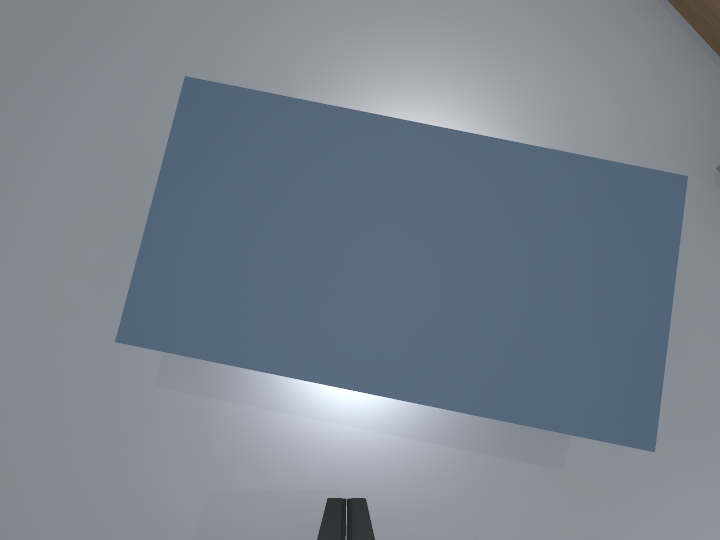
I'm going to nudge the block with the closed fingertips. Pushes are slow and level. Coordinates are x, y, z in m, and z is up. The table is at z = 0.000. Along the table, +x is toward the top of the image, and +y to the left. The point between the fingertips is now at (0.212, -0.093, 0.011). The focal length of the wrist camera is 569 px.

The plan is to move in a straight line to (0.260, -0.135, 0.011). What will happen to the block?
It slides, and turns counterclockwise by about 25° (seen from above).

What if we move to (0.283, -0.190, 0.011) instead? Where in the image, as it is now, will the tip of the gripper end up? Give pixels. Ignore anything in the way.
(708, 232)
